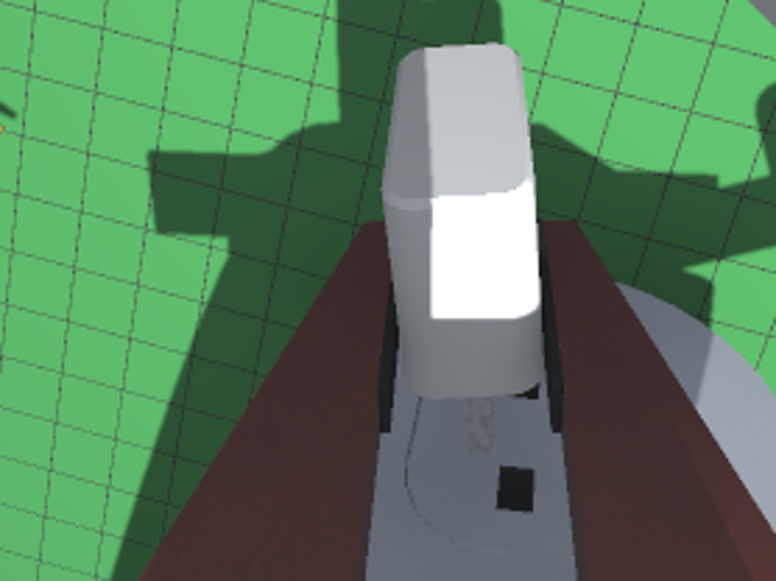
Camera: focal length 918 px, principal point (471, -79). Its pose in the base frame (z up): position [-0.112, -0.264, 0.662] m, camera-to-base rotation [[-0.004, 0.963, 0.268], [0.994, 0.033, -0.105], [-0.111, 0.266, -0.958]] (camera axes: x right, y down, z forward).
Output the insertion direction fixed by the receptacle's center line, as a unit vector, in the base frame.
[1.00, 0.00, 0.00]
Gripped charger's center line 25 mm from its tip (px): (471, 263)

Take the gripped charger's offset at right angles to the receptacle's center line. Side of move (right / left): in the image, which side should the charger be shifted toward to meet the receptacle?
Right

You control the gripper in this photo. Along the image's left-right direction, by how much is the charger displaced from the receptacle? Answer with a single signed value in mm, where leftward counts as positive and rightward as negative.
+7 mm

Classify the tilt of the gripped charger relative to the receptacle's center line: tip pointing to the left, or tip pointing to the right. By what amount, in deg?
4° right
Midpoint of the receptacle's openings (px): (520, 431)

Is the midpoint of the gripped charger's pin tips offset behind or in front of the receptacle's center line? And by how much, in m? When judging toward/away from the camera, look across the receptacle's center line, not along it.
0.006 m behind

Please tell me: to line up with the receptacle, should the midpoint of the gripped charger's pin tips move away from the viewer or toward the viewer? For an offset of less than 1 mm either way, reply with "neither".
Toward
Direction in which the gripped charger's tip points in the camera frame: [0.07, 0.93, 0.36]
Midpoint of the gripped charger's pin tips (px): (481, 380)

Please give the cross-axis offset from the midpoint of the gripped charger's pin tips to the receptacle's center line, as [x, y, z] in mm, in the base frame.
[0.0, 7.1, 5.6]

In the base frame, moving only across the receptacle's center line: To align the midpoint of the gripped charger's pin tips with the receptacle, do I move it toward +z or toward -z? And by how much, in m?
0.006 m +z

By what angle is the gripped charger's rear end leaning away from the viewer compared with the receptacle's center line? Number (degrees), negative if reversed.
-6

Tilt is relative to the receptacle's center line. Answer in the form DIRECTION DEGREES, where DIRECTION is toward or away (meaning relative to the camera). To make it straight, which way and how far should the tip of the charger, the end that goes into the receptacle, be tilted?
toward 6

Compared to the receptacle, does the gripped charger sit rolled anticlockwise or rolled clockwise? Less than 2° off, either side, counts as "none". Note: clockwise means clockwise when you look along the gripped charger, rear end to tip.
Anticlockwise

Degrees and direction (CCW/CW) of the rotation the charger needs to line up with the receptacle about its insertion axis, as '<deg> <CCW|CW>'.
6 CW
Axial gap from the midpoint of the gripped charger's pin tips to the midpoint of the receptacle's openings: 0.004 m
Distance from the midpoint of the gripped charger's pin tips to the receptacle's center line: 0.009 m
